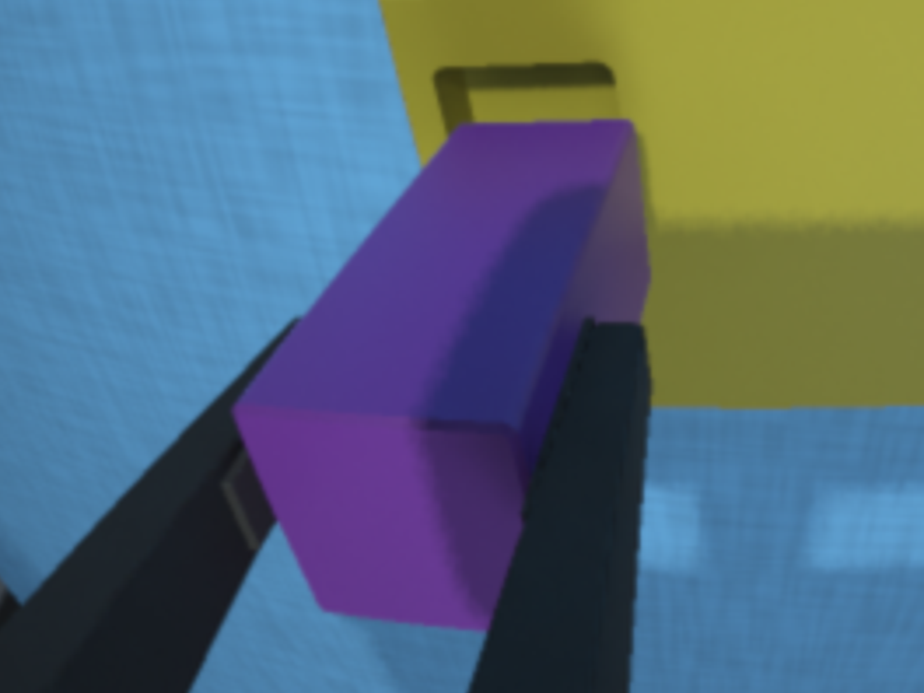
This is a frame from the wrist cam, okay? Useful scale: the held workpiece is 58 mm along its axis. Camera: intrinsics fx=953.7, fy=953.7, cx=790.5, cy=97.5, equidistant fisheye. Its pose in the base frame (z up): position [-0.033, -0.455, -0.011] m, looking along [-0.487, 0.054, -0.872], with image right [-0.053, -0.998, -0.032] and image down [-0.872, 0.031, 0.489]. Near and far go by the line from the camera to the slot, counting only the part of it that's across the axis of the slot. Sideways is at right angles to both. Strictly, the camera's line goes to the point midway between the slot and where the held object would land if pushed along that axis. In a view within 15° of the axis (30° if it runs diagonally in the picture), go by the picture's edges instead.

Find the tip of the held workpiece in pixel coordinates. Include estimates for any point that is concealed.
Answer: (555, 204)

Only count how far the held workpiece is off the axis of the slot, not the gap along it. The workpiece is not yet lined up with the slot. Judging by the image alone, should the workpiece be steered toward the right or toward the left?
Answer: Toward the left

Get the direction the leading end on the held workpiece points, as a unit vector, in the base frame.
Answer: [-0.17, 0.05, -0.98]

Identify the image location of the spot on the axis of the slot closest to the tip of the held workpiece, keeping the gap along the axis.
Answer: (519, 179)

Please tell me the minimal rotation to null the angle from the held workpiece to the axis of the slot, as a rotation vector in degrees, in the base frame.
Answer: [-3, -10, 0]

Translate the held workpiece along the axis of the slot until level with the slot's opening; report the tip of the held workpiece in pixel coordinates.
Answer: (568, 171)

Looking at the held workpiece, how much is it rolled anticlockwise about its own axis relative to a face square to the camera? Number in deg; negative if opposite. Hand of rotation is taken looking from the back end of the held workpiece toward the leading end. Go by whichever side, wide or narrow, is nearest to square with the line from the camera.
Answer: +31.1

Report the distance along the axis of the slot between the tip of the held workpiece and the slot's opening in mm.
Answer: 7.5 mm

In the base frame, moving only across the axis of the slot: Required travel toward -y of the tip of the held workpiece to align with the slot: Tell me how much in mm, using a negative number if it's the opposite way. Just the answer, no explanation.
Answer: -3.9

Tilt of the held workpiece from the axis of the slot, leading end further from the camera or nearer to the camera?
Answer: Further

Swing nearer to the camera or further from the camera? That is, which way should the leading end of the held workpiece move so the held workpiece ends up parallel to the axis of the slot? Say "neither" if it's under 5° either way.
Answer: Nearer

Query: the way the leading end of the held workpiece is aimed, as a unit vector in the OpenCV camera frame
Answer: [-0.01, -0.33, 0.94]

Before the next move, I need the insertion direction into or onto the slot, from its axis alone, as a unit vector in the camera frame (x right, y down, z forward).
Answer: [0.03, -0.49, 0.87]

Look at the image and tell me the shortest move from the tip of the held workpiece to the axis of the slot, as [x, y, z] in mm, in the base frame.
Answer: [3.8, 3.9, 0.0]

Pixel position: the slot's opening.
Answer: (535, 147)
